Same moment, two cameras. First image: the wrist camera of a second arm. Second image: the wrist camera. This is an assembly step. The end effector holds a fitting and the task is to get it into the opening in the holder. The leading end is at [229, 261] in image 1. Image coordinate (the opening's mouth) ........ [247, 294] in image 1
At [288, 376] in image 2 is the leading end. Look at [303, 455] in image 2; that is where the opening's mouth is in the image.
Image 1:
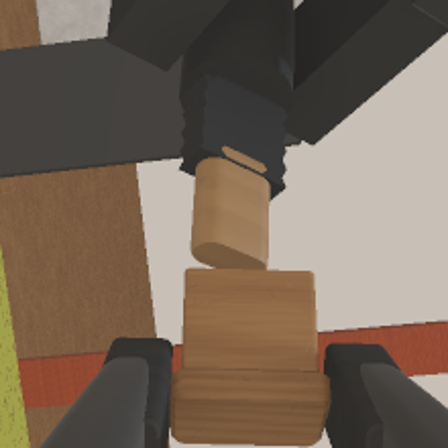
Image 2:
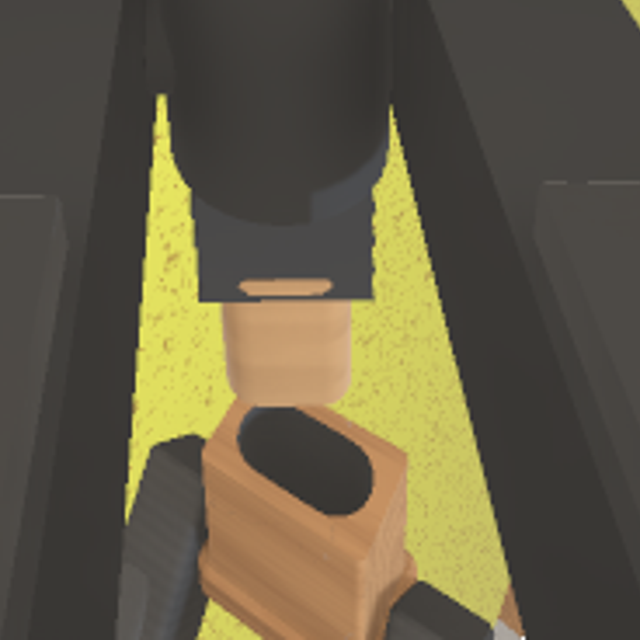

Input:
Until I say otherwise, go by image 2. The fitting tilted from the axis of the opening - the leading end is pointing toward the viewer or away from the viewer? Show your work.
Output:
If it were straight, the fitting would be seen about 37° from end-on
It's seen about 33° from end-on
Its rear end leans 37 - 33 = 4° toward the viewer, so its leading end points away from the viewer
Final answer: Away
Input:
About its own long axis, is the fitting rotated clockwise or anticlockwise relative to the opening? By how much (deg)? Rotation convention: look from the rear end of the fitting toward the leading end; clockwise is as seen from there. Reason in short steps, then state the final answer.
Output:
Across its leading end, its midline runs from [230, 376] to [347, 376]
Matched to the opening, that would run from [238, 347] to [342, 407]
So it's rolled about 32° anticlockwise
Final answer: Anticlockwise, 32°
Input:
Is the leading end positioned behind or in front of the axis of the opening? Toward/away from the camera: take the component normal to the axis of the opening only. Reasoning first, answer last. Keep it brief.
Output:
Image 2: leading end at [288, 376], opening at [303, 455]
Image 1: leading end at [229, 261], opening at [247, 294]
Let g be the gap along the axis, d the offset away from image 2's camera, and s the offset to the right in image 2
s ≈ -1.5 mm
In image 2 it looks 7.5 mm out along the axis: 0.56 g + 0.83 d + 0.01 s = 7.5
In image 1 it looks 5.7 mm out along the axis: 0.82 g - 0.49 d - 0.31 s = 5.7
Solving: g = 8.4 mm, d = 3.4 mm
Final answer: Behind
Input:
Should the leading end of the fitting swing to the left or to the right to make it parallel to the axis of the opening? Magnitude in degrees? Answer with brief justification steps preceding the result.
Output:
Leading end at [288, 376]
50 mm back along its center line: [273, 33]
If it were straight, that would be at [276, 12]
The difference has a component of 3.2 px to the left
At about 10.41 px/mm, that's 3.2 / 10.41 = 0.3 mm
Its rear end leans asin(0.3 / 50) = 0° that way
Final answer: 0°
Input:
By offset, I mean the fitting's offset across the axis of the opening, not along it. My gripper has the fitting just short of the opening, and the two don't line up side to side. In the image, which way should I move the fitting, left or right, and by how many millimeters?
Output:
Right, 1.5 mm
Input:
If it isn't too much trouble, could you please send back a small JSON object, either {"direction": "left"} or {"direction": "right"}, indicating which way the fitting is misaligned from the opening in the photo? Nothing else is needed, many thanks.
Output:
{"direction": "left"}
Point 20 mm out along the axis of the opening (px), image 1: [247, 201]
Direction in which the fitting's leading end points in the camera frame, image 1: [-0.04, 0.88, -0.48]
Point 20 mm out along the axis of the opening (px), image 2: [300, 329]
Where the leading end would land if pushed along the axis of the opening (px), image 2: [290, 426]
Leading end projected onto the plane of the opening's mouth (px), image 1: [229, 301]
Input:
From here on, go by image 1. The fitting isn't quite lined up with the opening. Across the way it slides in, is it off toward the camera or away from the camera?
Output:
away
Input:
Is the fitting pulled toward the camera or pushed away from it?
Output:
pushed
